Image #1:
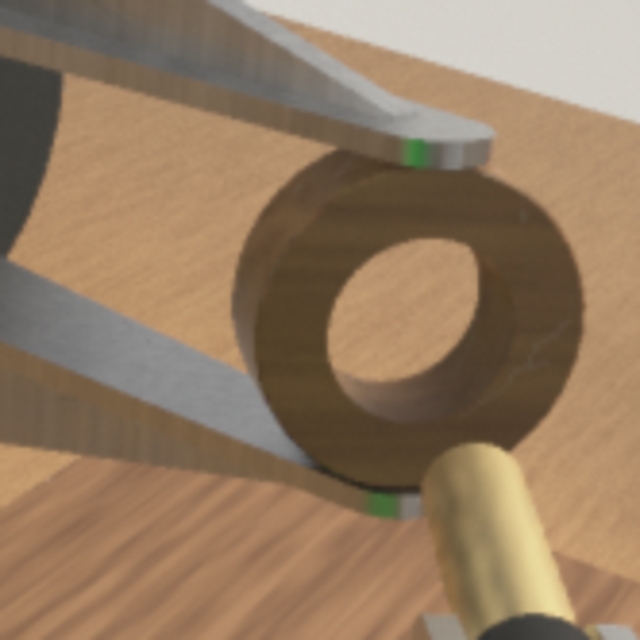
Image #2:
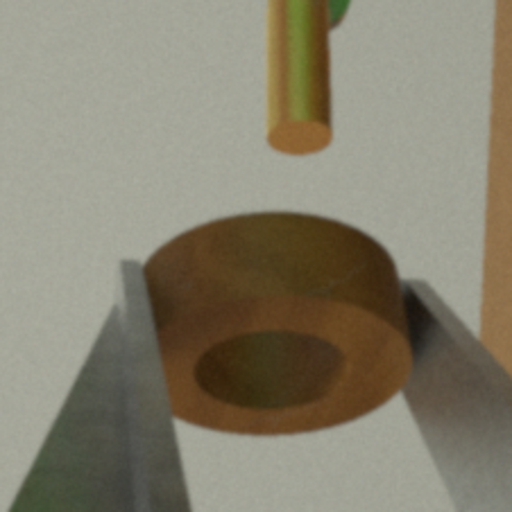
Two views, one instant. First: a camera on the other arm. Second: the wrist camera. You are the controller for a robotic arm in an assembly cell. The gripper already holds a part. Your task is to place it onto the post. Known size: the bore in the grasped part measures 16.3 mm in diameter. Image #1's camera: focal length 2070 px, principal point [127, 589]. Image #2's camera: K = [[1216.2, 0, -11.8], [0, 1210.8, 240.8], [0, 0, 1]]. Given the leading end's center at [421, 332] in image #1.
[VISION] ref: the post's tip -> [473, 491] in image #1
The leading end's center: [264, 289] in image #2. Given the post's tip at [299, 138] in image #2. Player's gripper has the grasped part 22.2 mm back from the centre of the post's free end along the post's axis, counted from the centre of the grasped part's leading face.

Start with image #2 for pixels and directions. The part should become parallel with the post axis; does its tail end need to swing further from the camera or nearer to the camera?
Further

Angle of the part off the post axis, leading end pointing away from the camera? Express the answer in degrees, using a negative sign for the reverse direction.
8

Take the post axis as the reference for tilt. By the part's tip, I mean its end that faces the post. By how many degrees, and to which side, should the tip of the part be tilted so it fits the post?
4° to the right

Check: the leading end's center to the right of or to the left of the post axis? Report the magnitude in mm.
4.1 mm left

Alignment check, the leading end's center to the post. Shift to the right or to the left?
Right

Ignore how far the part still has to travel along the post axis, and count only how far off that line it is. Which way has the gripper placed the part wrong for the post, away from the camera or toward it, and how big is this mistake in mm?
Toward the camera, 3.1 mm.

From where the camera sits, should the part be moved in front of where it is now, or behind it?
behind
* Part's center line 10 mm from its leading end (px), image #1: [392, 297]
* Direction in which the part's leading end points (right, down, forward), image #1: [0.13, 0.43, -0.89]
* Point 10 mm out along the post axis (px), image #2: [300, 208]
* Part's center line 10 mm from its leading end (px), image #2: [270, 365]
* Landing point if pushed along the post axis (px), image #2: [264, 125]
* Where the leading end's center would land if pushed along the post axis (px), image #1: [452, 433]
